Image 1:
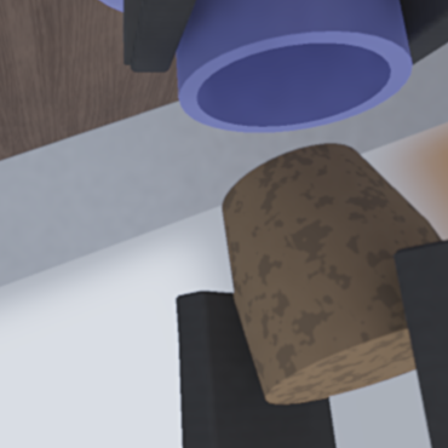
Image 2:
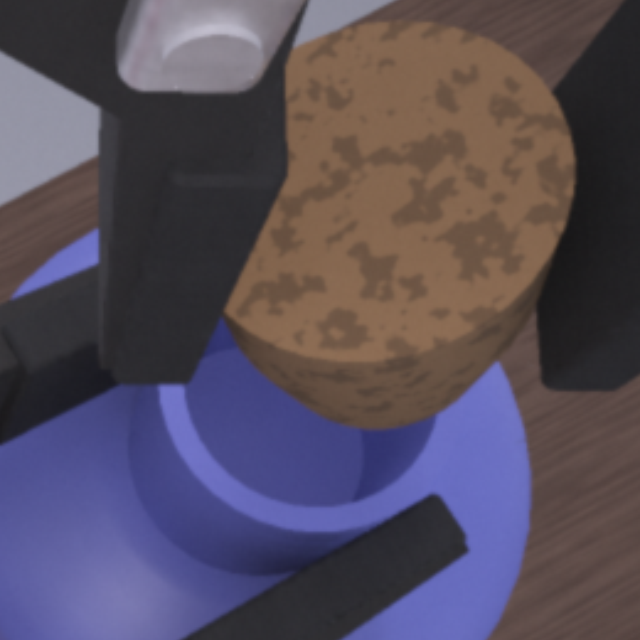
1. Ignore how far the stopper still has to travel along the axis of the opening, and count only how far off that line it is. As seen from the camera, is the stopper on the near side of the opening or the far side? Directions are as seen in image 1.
far
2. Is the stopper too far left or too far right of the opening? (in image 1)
left
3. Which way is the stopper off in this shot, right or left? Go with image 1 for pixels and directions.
It's off to the left.
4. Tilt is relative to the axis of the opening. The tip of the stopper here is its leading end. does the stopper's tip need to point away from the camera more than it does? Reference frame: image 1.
no
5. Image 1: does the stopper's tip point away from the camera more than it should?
yes
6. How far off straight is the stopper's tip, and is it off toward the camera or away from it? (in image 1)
10.5°, away from the camera
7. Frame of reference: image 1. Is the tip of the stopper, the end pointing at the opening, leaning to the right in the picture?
No
